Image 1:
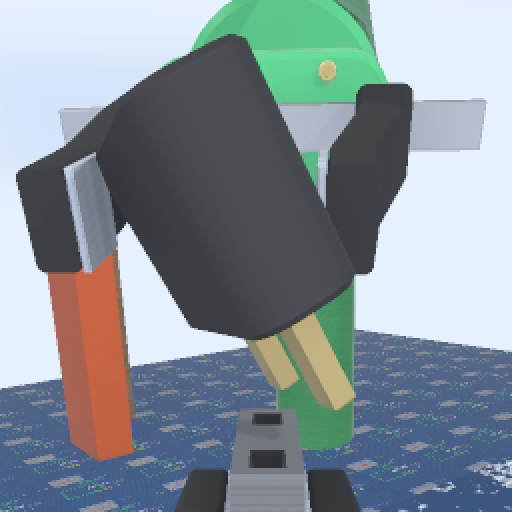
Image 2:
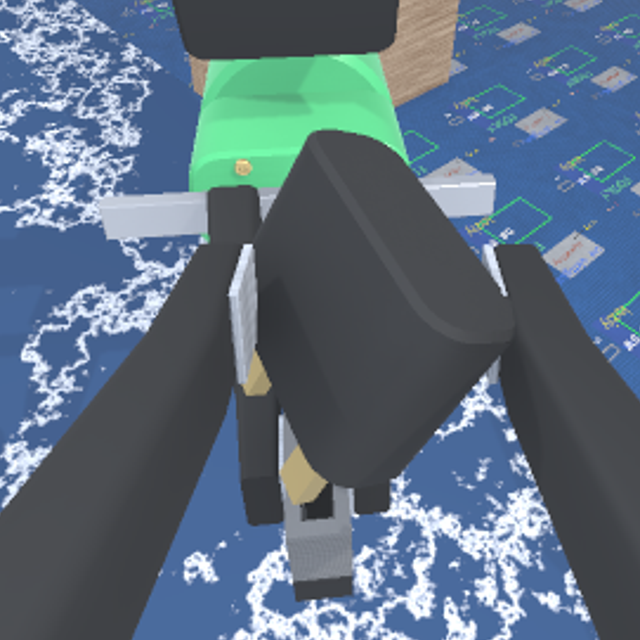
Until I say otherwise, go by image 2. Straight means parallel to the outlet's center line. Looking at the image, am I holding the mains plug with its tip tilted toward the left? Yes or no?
Yes
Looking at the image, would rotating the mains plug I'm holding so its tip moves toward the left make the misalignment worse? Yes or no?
Yes
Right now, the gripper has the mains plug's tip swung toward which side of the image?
Left
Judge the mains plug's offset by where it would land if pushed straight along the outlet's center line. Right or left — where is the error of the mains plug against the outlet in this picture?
Left
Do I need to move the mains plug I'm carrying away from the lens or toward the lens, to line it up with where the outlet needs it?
I need to move it away from the lens.
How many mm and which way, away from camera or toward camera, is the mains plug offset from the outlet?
1.4 mm toward the camera.
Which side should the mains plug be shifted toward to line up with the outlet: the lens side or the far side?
the far side
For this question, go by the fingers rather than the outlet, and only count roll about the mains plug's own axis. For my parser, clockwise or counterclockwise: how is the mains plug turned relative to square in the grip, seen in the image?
counterclockwise
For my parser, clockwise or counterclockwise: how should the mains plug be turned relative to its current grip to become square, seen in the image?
clockwise
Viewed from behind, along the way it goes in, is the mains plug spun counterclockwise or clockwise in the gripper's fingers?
counterclockwise
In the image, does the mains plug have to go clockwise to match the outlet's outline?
Yes.
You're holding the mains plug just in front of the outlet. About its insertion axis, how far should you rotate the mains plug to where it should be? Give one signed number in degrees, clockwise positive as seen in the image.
+22°
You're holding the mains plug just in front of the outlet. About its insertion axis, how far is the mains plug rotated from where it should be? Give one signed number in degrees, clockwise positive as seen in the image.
-22°
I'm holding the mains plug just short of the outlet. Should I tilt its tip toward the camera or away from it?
Away from the camera.
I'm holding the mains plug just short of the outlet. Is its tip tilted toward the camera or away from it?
Toward the camera.
